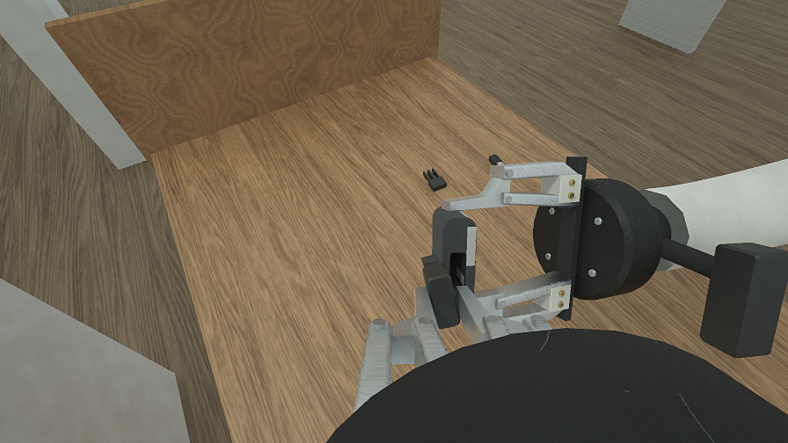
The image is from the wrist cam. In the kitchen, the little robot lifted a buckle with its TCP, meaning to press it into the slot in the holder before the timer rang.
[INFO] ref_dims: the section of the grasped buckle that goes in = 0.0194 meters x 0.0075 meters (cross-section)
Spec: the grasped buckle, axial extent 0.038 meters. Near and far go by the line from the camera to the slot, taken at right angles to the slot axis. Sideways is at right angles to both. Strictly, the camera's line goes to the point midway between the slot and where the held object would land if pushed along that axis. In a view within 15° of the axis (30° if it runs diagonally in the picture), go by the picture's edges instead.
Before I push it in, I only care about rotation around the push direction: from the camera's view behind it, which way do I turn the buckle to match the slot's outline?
Clockwise

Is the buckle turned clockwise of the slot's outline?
No.

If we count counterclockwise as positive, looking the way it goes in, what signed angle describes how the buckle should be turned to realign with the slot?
-13°

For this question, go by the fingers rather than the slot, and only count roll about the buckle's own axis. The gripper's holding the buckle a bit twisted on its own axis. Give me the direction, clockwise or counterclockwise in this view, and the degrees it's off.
Counterclockwise, 13°

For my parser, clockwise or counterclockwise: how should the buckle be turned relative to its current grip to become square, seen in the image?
clockwise

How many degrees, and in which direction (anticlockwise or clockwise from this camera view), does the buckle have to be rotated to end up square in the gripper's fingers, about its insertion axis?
13°, clockwise

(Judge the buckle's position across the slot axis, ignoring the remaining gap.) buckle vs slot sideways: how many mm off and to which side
11.9 mm, left

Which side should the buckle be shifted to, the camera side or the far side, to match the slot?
The far side, 7.8 mm.

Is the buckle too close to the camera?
Yes.

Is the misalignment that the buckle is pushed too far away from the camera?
No
